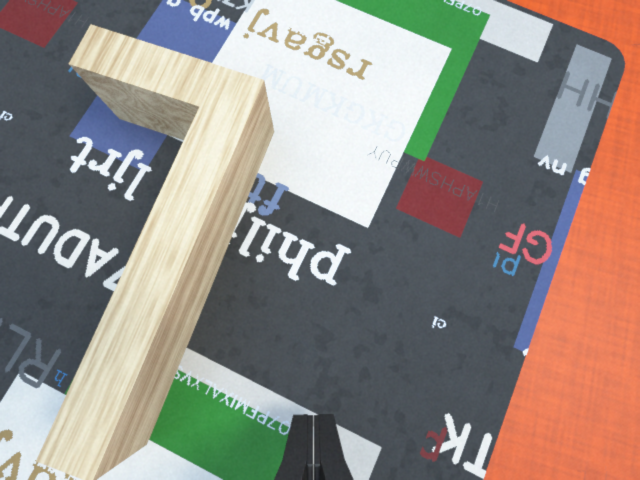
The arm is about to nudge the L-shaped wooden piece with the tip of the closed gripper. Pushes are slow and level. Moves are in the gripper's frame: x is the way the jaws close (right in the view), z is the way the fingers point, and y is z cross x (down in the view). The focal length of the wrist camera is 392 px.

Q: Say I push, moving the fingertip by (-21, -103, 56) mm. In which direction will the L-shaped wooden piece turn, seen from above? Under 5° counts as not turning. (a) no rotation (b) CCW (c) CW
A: b

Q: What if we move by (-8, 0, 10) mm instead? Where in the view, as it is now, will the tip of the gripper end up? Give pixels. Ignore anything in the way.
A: (286, 404)

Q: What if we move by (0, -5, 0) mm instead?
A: (313, 414)

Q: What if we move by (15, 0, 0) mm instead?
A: (362, 426)

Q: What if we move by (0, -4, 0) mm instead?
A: (313, 415)
